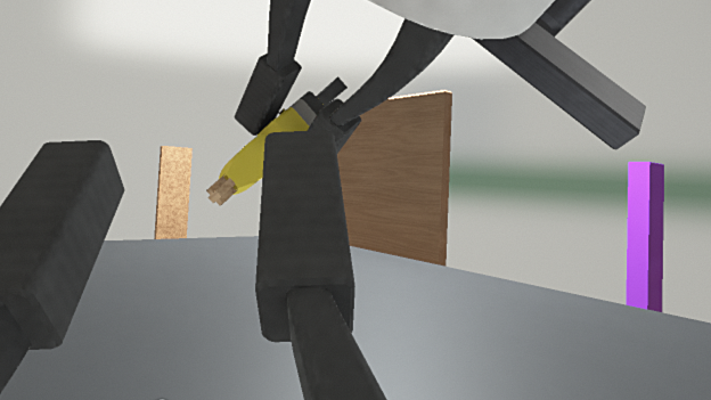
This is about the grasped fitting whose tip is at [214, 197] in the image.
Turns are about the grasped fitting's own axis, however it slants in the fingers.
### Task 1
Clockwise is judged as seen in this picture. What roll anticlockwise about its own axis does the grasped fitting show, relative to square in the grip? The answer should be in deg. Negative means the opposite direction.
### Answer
-14
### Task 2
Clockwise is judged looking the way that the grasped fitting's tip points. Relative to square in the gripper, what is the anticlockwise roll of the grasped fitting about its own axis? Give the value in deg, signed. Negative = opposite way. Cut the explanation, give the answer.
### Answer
14
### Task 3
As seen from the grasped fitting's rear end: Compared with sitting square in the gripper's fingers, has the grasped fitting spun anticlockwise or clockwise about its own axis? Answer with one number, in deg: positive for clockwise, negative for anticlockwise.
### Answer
-14
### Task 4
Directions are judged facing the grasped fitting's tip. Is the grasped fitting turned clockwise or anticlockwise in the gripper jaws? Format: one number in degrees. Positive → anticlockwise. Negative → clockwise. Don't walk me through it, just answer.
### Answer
-14
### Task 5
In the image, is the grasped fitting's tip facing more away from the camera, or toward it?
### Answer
toward
